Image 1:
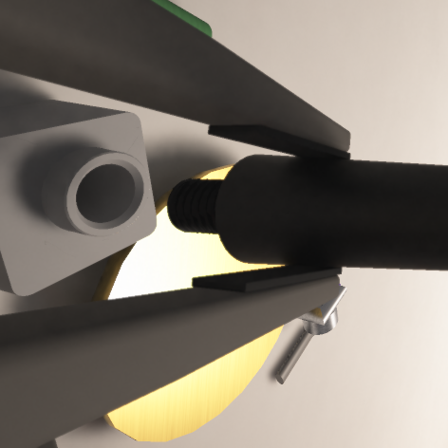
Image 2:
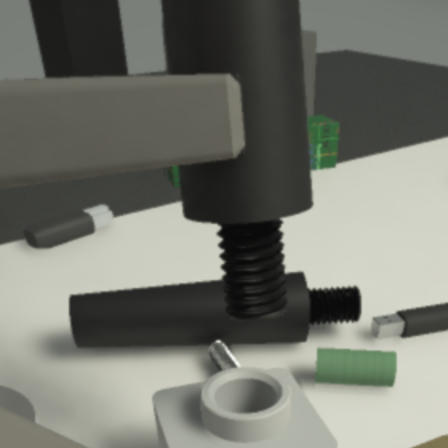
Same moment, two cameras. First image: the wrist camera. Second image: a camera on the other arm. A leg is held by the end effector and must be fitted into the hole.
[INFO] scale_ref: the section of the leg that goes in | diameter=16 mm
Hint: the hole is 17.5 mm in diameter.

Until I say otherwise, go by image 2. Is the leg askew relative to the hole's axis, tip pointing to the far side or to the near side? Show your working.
If it were straight, the leg would be seen about 63° from end-on
It's seen about 71° from end-on
Its back end leans 71 - 63 = 8° to the far side, so its tip points to the near side
Answer: Near side
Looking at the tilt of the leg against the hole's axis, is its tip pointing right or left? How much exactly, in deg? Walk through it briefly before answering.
Tip at [256, 311]
50 mm back along its center line: [236, 70]
If it were straight, that would be at [254, 72]
The difference has a component of 17.7 px left
At about 5.07 px/mm, that's 17.7 / 5.07 = 3.5 mm
Its back end leans asin(3.5 / 50) = 4° that way, so its tip points right
Answer: Right, 4 deg
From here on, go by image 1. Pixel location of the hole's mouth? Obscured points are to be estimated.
[111, 194]
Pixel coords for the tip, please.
[189, 205]
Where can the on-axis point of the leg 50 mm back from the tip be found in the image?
[344, 212]
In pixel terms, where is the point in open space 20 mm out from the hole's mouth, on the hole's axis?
[168, 206]
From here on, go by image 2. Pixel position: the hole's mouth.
[245, 391]
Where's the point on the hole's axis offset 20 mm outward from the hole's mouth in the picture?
[243, 325]
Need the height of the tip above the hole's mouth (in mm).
23.7 mm
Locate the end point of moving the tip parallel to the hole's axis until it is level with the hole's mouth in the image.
[257, 389]
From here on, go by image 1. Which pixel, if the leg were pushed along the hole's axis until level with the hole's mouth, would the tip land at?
[123, 191]
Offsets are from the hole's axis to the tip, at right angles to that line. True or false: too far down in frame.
False
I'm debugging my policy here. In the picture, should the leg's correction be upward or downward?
Downward
